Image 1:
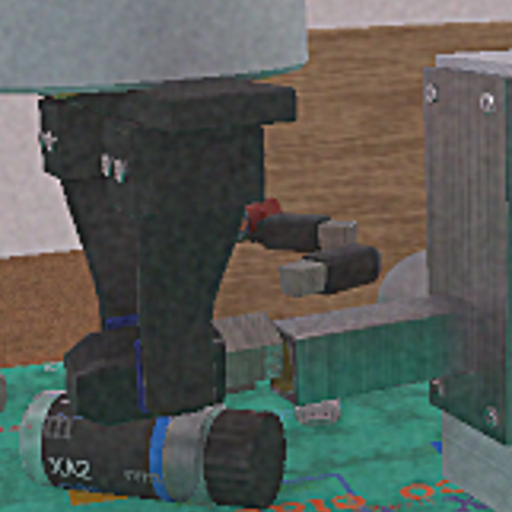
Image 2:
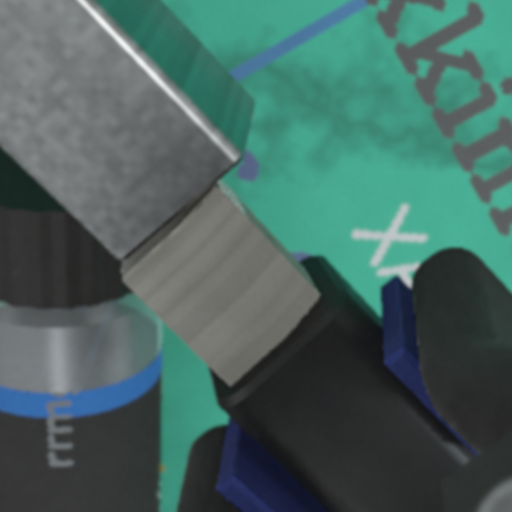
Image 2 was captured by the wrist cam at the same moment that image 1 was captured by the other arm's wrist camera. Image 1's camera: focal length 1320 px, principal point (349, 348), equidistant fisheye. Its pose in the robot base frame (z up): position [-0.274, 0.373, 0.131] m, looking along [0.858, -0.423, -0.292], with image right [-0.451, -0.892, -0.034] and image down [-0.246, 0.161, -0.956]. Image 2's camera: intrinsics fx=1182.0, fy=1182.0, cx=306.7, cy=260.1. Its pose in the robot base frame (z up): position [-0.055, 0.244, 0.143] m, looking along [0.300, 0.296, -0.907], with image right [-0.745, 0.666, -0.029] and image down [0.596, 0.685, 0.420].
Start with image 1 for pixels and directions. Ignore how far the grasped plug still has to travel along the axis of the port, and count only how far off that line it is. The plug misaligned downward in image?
No
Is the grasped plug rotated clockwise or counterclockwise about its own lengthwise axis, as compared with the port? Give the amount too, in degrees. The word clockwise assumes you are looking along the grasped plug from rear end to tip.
14° clockwise
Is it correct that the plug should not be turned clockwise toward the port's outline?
Yes
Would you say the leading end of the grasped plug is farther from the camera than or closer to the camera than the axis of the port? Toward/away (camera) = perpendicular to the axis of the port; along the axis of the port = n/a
Farther
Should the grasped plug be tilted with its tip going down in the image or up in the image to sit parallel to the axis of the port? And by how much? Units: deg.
0°
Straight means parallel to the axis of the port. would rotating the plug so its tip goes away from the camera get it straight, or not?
yes
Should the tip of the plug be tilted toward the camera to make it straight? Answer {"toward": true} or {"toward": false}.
{"toward": false}
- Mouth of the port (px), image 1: (281, 364)
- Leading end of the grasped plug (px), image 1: (273, 347)
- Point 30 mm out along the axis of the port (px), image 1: (152, 387)
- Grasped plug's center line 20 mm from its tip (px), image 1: (187, 363)
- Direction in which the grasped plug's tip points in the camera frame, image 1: [0.90, -0.17, 0.40]
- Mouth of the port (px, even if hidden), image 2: (192, 179)
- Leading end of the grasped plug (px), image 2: (165, 217)
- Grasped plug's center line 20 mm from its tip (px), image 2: (312, 367)
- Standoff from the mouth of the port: 0.4 mm
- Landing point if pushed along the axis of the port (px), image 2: (162, 214)
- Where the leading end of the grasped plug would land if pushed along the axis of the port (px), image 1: (274, 347)
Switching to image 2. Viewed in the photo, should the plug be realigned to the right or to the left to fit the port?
Right
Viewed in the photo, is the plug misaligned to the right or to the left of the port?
Left
